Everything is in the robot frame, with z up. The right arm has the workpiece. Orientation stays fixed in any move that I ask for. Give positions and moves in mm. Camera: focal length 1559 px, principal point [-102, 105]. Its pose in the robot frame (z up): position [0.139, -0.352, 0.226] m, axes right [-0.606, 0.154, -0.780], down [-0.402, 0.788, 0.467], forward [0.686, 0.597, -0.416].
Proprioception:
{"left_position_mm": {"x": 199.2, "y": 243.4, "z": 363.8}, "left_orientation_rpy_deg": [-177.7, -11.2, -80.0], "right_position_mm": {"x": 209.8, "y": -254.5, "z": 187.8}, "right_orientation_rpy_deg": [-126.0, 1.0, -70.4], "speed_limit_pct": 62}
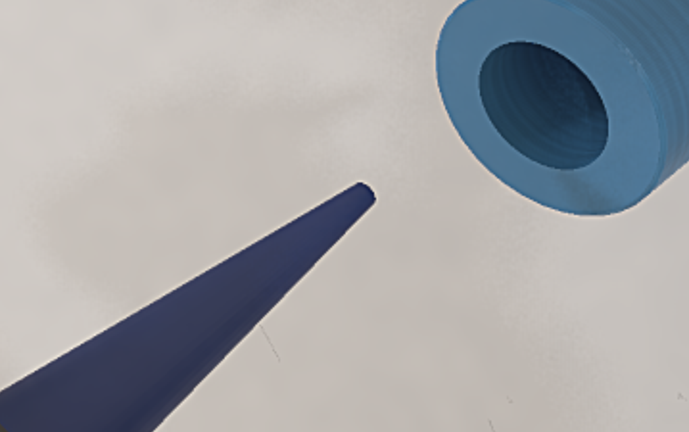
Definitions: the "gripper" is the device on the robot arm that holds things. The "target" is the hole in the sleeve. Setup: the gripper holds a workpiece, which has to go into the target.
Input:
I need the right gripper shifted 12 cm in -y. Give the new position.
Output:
{"x": 209.8, "y": -374.5, "z": 187.8}
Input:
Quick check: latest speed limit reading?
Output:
62%
